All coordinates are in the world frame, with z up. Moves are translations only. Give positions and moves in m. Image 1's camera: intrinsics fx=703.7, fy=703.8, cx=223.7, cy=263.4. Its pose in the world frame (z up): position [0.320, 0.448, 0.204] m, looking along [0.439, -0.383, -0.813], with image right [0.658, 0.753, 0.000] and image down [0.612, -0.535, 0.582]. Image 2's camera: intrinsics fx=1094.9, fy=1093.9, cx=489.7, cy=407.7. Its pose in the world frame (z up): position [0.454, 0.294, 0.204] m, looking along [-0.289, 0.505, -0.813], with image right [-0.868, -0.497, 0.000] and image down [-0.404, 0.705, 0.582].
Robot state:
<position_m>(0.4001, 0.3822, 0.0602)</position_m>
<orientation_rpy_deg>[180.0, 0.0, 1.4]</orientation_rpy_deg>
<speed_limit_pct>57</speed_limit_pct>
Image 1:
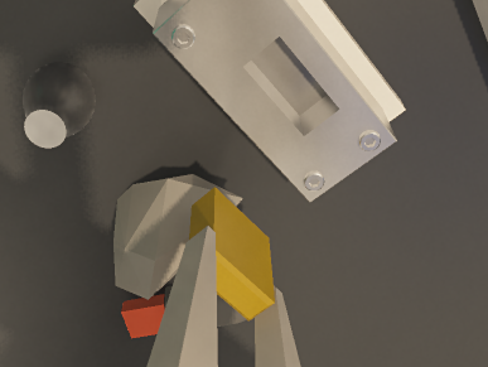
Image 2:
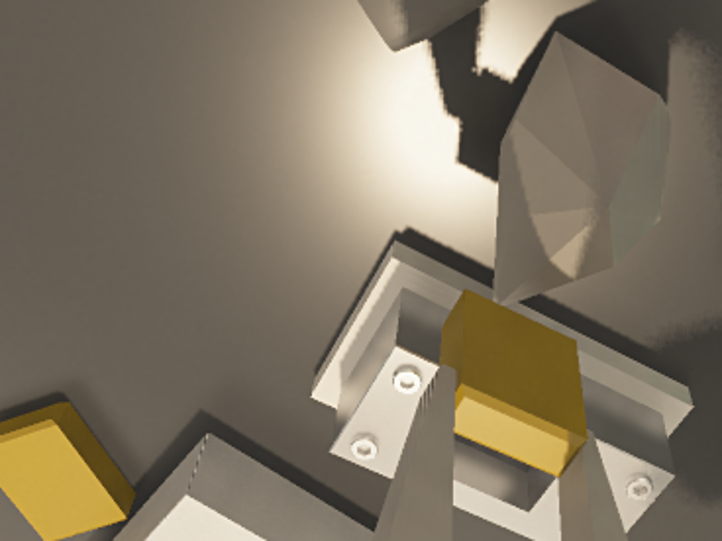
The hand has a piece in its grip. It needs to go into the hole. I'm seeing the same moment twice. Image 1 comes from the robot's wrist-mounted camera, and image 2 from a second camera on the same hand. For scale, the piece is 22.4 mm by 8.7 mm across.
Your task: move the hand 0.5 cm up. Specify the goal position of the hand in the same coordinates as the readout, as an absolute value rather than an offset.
(0.4001, 0.3822, 0.0652)
